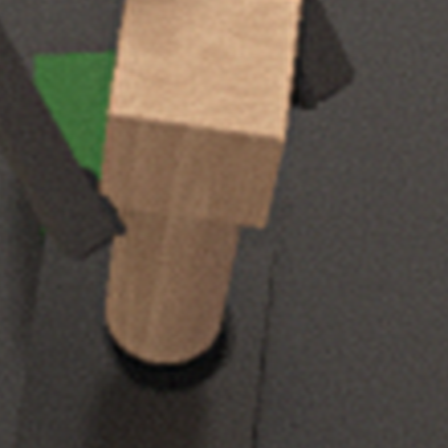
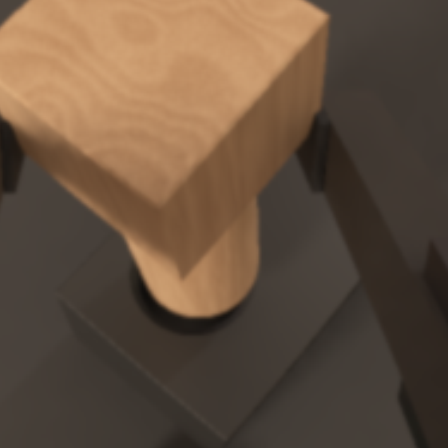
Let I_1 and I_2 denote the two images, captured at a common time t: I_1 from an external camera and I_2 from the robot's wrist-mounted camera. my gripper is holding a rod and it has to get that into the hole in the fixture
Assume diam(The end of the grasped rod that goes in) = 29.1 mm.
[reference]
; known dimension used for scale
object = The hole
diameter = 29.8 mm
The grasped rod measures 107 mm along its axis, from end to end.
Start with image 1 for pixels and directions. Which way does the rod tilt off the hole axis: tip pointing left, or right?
Left
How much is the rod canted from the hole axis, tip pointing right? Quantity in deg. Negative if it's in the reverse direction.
-4.8
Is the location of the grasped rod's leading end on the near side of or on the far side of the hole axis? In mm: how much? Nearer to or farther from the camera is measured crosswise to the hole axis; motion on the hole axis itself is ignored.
0.5 mm to the near side
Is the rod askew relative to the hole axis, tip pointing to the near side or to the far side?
Near side
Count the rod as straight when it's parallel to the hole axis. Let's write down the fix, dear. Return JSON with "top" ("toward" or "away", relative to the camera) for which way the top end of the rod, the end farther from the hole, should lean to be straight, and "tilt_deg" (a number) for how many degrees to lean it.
{"top": "toward", "tilt_deg": 3.7}
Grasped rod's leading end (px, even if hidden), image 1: (163, 314)
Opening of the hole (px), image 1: (169, 335)
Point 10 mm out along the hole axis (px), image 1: (169, 318)
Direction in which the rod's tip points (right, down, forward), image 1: [-0.05, 0.41, 0.91]
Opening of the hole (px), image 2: (192, 274)
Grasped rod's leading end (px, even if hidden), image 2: (200, 262)
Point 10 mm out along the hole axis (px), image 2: (194, 263)
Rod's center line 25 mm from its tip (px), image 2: (193, 229)
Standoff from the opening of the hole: 12.7 mm
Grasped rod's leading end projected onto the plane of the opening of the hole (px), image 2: (199, 276)
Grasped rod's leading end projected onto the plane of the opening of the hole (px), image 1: (163, 337)
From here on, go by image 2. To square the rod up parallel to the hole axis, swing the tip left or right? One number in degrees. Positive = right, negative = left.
-6.0
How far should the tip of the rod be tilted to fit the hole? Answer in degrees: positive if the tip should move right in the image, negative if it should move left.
-6.0°
